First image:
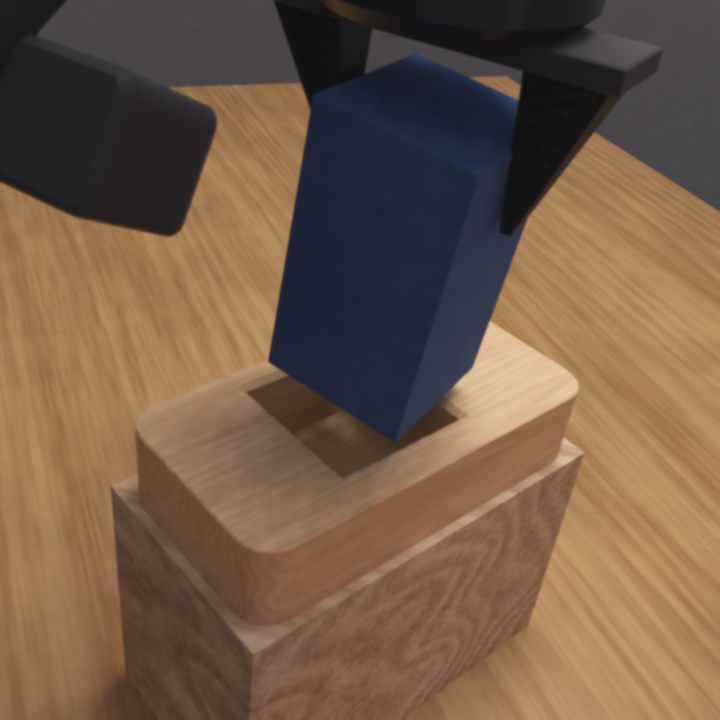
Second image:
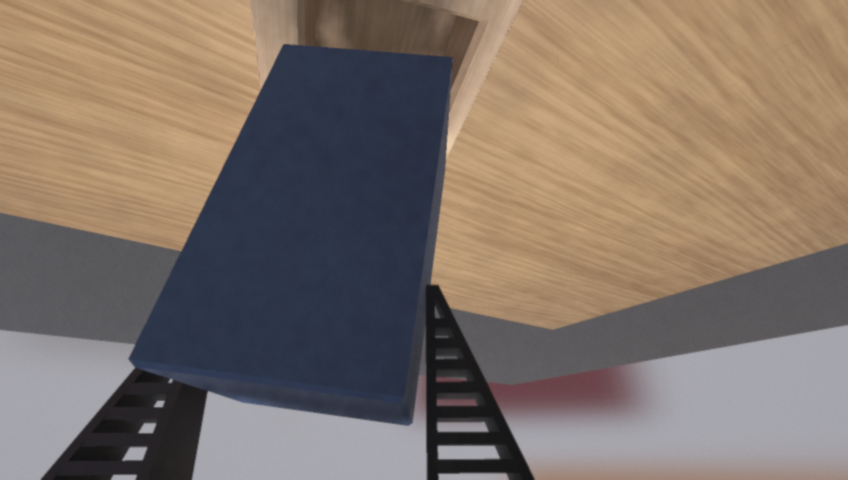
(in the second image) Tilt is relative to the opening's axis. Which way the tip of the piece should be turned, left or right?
It should be turned to the left.
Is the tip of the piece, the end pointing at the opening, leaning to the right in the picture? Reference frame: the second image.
Yes
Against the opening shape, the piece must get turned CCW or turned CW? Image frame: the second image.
CW
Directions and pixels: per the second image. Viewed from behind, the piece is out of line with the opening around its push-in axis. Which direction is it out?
Counterclockwise
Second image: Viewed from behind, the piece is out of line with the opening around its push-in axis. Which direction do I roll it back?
Clockwise
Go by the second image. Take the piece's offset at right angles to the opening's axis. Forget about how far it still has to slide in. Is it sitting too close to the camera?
No
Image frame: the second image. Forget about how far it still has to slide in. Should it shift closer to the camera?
Yes
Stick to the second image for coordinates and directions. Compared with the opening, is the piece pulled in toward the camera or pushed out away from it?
Pushed out
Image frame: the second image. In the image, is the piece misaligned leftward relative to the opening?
Yes
